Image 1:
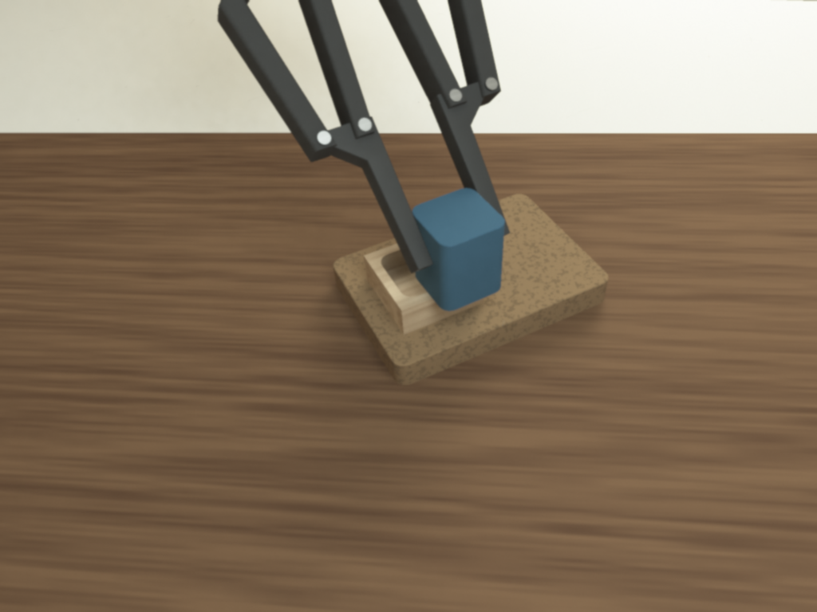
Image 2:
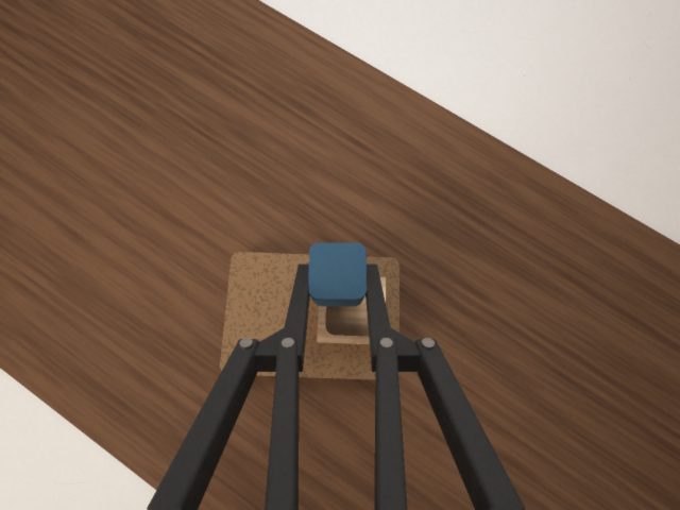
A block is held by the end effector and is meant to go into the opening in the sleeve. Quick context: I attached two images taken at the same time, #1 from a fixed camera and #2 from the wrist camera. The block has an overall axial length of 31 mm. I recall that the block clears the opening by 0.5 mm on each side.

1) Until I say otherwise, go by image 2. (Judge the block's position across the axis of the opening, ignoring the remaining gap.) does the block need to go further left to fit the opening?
no
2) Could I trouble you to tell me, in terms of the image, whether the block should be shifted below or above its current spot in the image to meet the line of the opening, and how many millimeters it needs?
Below, 14.1 mm
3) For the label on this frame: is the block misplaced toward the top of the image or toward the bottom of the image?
Top
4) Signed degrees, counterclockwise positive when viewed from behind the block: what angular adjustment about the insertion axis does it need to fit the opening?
-2.2
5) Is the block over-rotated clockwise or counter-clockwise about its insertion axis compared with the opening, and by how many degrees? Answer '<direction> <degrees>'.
counter-clockwise 2.2
